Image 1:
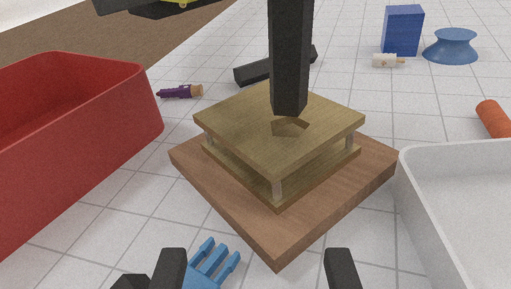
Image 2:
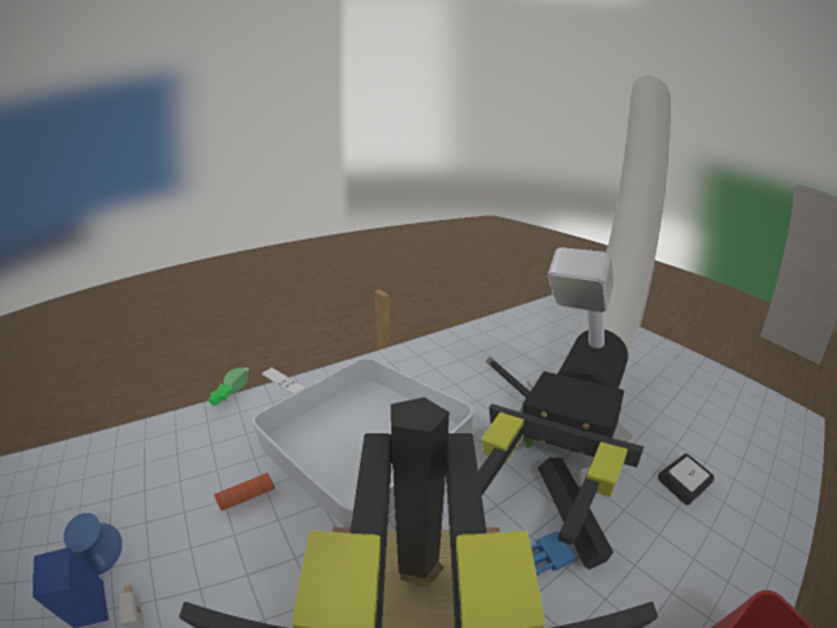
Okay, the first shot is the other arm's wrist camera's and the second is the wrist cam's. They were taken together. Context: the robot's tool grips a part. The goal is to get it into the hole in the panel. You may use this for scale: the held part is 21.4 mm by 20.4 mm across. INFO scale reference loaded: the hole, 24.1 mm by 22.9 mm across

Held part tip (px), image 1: [287, 106]
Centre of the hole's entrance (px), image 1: [288, 126]
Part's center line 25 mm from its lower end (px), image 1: [288, 66]
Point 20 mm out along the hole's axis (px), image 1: [287, 96]
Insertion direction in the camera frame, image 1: [0.11, 0.78, 0.61]
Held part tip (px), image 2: [416, 561]
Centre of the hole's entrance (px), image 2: [420, 567]
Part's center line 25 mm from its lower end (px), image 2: [416, 532]
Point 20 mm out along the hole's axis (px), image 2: [420, 550]
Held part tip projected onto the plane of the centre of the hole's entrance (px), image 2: [416, 571]
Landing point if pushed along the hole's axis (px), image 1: [288, 123]

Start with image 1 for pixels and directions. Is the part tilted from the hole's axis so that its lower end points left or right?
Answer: Left

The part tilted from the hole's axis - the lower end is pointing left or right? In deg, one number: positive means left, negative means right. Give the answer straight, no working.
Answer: 3

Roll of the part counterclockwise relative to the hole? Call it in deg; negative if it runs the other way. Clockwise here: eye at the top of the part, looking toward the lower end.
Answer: 4

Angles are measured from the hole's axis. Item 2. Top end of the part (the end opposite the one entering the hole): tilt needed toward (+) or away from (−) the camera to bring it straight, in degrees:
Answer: -4°

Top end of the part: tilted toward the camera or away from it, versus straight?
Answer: Toward

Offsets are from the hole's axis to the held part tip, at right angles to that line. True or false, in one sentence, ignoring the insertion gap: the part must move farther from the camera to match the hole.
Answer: False, it must not move farther from the camera.

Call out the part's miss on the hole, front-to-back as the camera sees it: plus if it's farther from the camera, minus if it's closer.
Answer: +3 mm

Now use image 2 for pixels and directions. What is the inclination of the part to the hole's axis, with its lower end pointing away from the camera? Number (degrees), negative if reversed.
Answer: -6

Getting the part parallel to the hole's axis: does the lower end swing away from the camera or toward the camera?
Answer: Away

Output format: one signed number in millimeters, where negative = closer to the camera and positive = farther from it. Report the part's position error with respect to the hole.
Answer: -2

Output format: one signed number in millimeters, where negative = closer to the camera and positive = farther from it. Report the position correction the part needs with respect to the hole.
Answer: 2
